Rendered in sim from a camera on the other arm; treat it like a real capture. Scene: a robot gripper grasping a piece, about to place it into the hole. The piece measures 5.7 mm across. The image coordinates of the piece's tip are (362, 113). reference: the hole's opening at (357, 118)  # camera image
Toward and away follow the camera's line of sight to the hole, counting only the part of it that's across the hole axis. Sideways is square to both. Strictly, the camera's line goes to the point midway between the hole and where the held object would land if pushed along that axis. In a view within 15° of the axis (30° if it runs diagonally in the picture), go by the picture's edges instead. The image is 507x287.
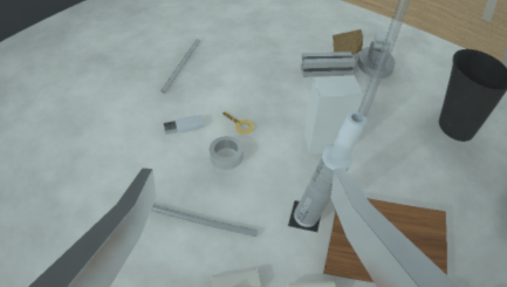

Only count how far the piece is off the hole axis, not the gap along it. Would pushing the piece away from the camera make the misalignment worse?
Yes

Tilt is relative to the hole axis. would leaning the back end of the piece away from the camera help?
no

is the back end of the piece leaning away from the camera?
yes

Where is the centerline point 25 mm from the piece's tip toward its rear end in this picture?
(377, 74)

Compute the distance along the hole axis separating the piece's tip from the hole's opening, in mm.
2.1

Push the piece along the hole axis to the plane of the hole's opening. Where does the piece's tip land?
(361, 115)
